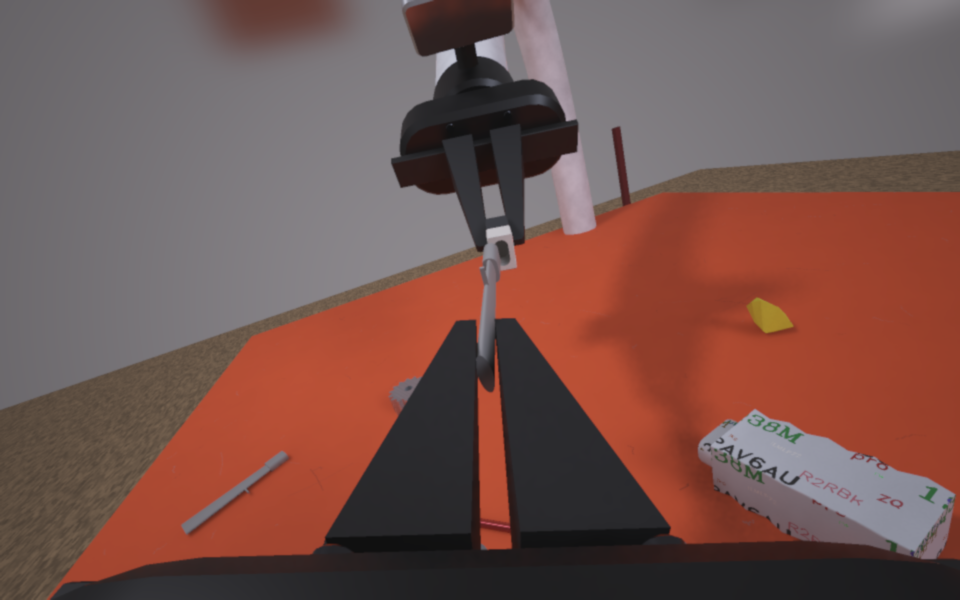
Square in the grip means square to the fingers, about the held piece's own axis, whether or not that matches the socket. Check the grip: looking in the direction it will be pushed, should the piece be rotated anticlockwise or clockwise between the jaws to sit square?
It should be rotated clockwise between the jaws.
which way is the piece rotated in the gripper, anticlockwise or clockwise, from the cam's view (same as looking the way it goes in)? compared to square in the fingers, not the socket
anticlockwise
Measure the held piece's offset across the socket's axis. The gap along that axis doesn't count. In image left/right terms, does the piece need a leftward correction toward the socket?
No
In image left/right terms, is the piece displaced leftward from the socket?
Yes
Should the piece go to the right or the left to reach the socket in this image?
The right
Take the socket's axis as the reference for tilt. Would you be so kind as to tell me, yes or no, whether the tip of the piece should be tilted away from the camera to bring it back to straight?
Yes
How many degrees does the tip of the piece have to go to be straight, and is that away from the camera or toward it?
7°, away from the camera
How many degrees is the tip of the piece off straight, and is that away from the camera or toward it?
7°, toward the camera
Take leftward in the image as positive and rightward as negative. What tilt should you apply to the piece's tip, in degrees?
5°
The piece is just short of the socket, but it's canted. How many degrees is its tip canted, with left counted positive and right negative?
-5°
